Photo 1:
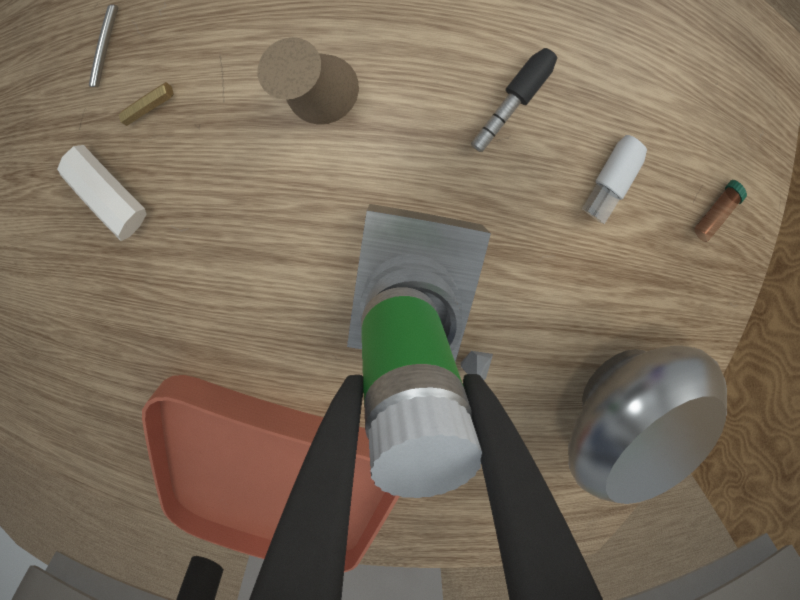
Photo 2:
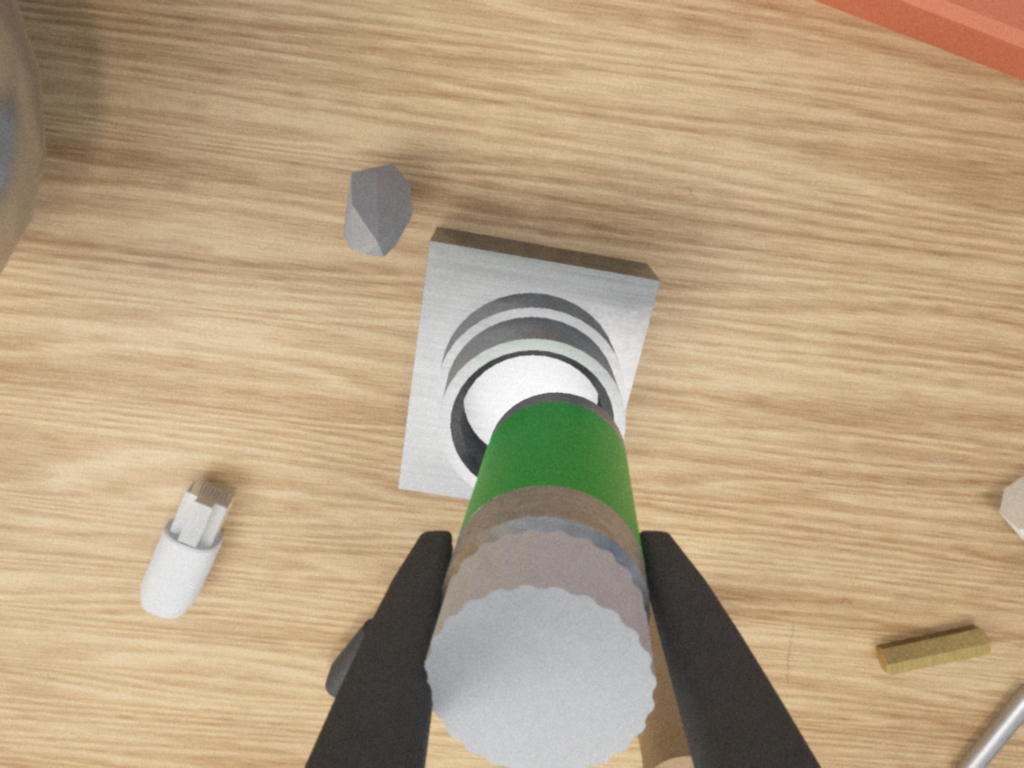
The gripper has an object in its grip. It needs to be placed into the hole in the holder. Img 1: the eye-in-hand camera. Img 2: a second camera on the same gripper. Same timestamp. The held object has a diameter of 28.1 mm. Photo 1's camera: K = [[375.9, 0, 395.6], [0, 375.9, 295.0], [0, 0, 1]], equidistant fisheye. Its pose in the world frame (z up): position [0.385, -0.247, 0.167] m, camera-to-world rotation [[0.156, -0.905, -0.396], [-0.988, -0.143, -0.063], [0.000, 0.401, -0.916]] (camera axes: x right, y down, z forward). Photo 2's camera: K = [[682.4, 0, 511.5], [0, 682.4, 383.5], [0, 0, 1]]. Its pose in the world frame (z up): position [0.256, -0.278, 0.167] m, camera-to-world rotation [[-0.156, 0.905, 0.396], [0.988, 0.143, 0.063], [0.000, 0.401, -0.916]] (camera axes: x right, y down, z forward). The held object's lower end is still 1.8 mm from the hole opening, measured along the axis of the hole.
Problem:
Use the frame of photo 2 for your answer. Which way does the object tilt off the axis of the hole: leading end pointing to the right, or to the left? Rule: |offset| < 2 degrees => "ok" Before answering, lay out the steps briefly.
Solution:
Leading end at [556, 452]
50 mm back along its center line: [545, 599]
If it were straight, that would be at [578, 629]
The difference has a component of 30.0 px to the left
At about 7.22 px/mm, that's 30.0 / 7.22 = 4.2 mm
Its rear end leans asin(4.2 / 50) = 5° that way, so its leading end points to the right
=> Right

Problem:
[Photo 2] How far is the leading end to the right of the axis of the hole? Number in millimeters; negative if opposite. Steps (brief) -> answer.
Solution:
Leading end at [556, 452], hole at [532, 426]
Gap along the axis ≈ 1.8 mm
Pushed straight in, it lands at [556, 448]
Its miss has a component of 21.8 px to the right
Scale that way ≈ 4.82 px/mm
Offset = 21.8 / 4.82 = 4.5 mm
=> 4.5

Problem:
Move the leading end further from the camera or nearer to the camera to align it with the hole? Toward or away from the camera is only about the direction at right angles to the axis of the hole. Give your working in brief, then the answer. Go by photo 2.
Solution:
Photo 2: leading end at [556, 452], hole at [532, 426]
Photo 1: leading end at [399, 318], hole at [412, 328]
Let g be the gap along the axis, d the offset away from photo 2's camera, and s the offset to the right in photo 2
s ≈ 4.5 mm
In photo 2 it looks 5.7 mm out along the axis: 0.46 g + 0.89 d - 0.03 s = 5.7
In photo 1 it looks -4.0 mm out along the axis: 0.48 g - 0.88 d + 0.01 s = -4.0
Solving: g = 1.8 mm, d = 5.6 mm
=> Nearer

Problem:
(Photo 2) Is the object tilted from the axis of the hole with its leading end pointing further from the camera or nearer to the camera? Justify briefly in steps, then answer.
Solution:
If it were straight, the object would be seen about 30° from end-on
It's seen about 24° from end-on
Its rear end leans 30 - 24 = 6° nearer to the camera, so its leading end points further from the camera
=> Further

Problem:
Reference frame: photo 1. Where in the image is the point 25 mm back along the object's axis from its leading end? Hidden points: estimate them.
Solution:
[407, 361]

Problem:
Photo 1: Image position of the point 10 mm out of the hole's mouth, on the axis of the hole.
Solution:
[413, 341]

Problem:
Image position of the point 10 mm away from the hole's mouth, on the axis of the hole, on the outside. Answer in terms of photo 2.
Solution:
[533, 450]

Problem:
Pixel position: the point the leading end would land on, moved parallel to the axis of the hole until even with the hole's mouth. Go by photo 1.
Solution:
[399, 316]
